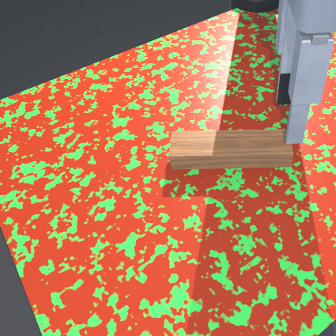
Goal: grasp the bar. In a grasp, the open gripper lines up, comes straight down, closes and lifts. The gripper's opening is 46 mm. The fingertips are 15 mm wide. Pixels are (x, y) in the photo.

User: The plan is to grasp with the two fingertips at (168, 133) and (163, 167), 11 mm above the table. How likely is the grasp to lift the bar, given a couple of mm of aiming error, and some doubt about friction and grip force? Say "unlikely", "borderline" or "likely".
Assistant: borderline
